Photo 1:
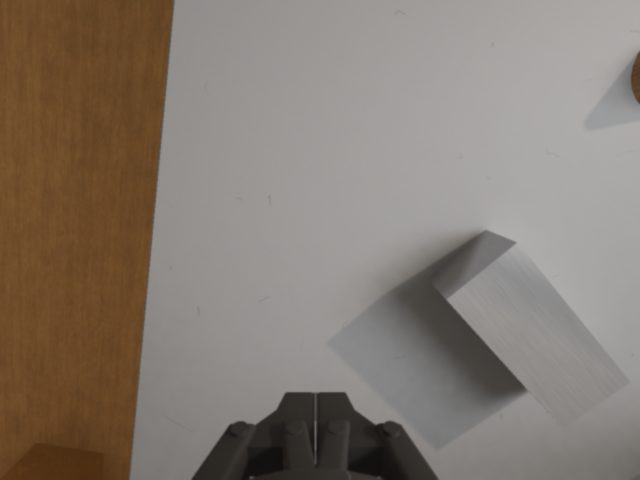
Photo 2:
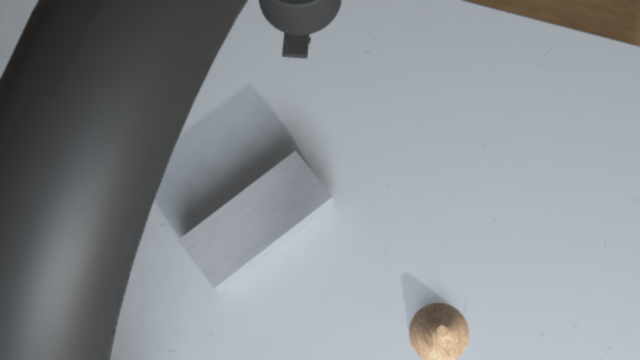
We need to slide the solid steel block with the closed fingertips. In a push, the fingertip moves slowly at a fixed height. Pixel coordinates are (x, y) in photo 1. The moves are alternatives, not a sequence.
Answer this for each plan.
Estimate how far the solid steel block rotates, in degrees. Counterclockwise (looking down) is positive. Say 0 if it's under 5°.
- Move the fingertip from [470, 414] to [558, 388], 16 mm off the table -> 24
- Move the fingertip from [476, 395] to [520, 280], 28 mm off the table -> -23
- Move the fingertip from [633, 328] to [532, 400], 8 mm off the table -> -48
